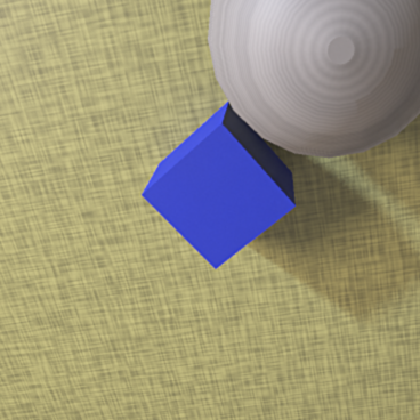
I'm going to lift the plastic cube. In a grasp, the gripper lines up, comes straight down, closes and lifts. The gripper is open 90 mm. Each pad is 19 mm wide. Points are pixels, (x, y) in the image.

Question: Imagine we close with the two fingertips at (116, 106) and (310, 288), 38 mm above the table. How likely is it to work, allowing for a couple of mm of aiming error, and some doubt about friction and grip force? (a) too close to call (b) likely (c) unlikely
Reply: a
